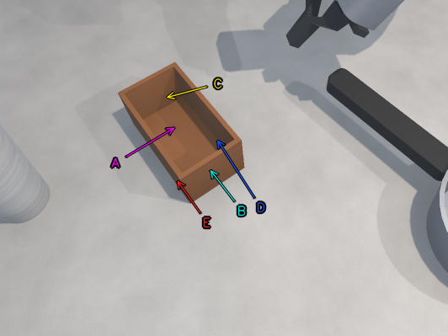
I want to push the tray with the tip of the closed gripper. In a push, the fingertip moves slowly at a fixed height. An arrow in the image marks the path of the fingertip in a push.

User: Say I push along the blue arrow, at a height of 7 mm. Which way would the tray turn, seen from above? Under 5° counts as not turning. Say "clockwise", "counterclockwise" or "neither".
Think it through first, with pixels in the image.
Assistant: The push goes from [254, 197] to [217, 141].
In the image, it goes mostly up.
The center of mass is at [183, 133]. Projected to the push's height, it's at [185, 141].
The push's line passes right of the center of mass.
Pushing up, right of the center of mass, turns it counterclockwise.
Answer: counterclockwise
